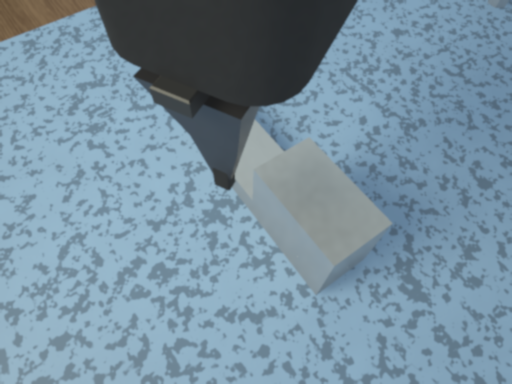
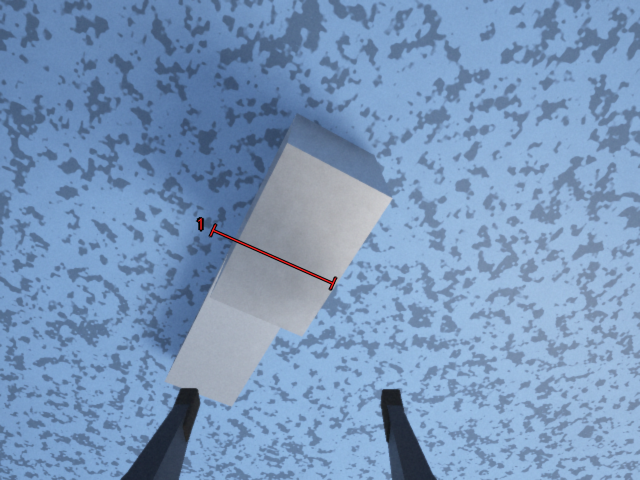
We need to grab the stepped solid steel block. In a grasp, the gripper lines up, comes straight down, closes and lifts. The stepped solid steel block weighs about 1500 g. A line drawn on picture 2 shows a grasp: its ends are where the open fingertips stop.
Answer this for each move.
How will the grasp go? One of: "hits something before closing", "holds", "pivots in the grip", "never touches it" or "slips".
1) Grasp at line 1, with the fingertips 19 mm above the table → holds
